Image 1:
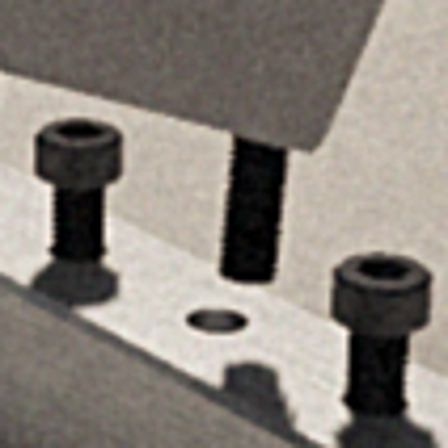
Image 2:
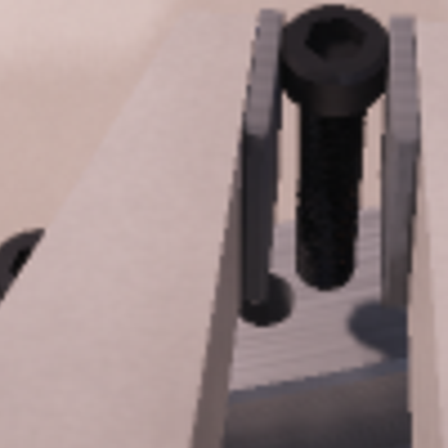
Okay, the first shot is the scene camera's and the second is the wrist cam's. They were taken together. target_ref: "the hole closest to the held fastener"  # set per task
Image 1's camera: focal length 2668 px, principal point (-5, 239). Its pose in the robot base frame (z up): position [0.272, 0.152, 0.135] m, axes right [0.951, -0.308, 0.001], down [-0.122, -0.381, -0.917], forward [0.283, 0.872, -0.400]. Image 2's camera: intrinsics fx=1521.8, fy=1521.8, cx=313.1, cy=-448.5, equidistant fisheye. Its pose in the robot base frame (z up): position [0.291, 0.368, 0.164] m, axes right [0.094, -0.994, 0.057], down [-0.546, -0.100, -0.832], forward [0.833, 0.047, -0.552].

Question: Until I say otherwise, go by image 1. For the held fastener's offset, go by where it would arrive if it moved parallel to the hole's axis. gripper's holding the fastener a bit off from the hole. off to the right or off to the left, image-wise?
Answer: to the right
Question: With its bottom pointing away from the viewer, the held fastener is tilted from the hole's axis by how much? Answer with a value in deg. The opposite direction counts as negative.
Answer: -4
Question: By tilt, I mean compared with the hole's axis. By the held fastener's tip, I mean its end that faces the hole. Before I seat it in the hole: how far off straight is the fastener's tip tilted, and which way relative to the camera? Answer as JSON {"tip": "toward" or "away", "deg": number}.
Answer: {"tip": "toward", "deg": 4}
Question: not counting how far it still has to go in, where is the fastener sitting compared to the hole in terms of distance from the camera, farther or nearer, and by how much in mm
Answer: nearer, 5.2 mm
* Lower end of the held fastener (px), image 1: (246, 276)
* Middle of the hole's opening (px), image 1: (217, 320)
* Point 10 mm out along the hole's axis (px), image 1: (220, 229)
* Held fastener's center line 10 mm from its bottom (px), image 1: (257, 178)
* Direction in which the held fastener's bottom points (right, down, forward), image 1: [-0.06, 0.94, 0.34]
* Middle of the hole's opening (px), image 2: (263, 299)
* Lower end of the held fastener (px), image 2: (325, 268)
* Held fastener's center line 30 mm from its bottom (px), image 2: (334, 70)
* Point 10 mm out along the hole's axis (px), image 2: (266, 251)
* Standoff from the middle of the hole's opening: 7.3 mm
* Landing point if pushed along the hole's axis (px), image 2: (320, 302)
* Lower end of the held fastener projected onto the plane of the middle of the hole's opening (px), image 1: (243, 344)
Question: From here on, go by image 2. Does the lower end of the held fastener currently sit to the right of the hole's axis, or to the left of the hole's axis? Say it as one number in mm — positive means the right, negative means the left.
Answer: 5.9
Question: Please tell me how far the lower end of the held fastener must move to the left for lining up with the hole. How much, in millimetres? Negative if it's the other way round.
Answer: 5.9
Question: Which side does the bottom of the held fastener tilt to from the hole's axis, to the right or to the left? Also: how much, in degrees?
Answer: Right, 3°
